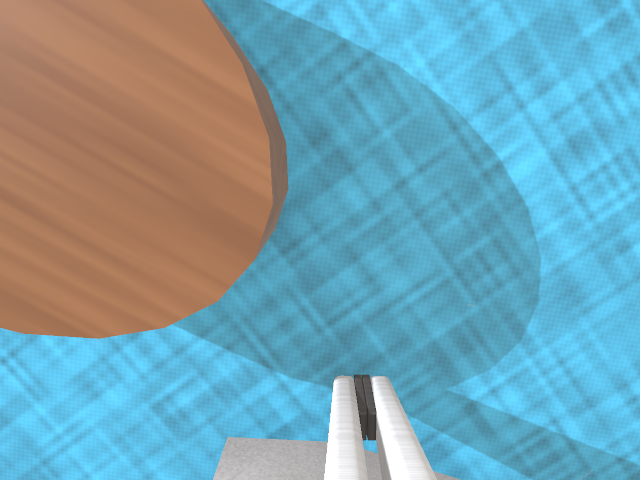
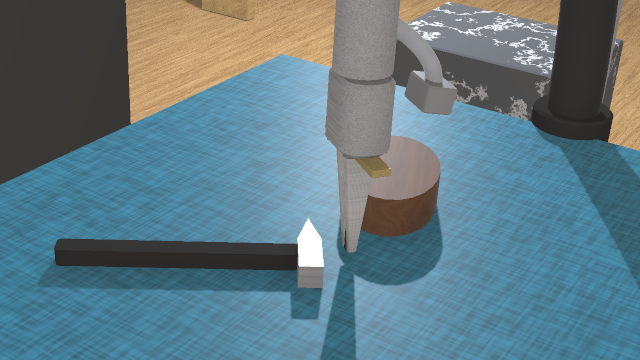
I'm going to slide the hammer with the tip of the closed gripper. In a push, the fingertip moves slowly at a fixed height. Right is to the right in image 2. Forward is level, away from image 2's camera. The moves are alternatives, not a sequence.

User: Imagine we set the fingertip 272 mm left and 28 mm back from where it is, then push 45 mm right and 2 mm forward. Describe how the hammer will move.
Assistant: It slides along with almost no turn.

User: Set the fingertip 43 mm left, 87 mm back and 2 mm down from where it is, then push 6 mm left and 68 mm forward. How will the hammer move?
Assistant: It slides along with almost no turn.

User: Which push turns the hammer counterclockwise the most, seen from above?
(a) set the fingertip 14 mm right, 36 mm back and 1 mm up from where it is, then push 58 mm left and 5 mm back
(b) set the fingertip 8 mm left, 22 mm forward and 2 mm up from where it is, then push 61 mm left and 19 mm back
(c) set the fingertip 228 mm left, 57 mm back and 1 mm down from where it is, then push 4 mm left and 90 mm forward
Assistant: (b)

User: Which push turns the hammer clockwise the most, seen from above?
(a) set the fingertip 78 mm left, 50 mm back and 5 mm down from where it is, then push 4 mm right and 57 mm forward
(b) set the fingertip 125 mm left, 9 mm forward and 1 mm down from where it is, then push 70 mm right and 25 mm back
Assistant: (a)
